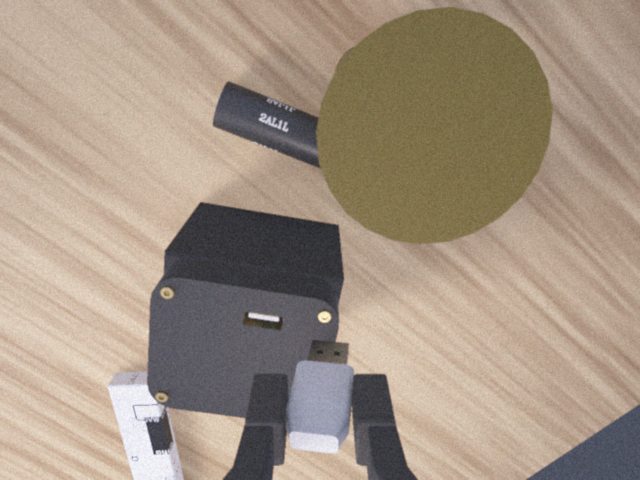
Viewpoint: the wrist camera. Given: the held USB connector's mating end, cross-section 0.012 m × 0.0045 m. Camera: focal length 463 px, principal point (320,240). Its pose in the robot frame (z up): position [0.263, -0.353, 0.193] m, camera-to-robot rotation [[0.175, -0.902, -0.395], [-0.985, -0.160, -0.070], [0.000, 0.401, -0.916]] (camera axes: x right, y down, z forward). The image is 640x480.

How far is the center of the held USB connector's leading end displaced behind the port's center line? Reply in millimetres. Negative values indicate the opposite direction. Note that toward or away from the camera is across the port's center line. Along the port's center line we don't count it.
5.8
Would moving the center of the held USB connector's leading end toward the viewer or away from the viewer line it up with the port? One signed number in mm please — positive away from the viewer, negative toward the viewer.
-5.8
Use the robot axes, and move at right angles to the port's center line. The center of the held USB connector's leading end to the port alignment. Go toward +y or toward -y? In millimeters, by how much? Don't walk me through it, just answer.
22.8 mm +y
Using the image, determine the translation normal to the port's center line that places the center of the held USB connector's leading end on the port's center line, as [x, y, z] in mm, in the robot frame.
[3.8, 22.8, 0.0]
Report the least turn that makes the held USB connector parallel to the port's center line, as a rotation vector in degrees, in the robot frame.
[7, 6, 0]
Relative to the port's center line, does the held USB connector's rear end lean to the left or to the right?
Left
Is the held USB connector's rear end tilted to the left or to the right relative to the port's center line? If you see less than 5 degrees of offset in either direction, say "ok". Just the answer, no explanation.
Left
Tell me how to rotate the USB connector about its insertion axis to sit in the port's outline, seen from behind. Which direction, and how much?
Clockwise, 10 degrees
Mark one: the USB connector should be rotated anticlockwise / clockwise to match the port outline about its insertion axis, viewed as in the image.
clockwise
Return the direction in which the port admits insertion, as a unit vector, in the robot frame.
[0.00, 0.00, -1.00]
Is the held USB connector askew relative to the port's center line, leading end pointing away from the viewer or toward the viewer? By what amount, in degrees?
6 degrees toward
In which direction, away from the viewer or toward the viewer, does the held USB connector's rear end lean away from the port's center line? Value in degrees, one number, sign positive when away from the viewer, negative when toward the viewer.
6
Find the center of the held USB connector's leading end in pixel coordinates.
(330,346)
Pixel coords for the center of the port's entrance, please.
(263,321)
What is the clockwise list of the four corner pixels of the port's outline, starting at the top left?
(244,311), (283,317), (281,330), (242,324)
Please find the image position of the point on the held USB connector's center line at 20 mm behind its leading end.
(322,393)
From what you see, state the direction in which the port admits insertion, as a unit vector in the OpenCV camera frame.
[0.00, -0.40, 0.92]
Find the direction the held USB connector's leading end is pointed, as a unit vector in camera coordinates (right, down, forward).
[0.14, -0.47, 0.87]
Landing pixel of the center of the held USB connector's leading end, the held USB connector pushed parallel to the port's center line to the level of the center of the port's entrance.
(330,340)
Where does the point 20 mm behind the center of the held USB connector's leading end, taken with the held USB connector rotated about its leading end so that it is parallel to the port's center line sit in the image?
(332,389)
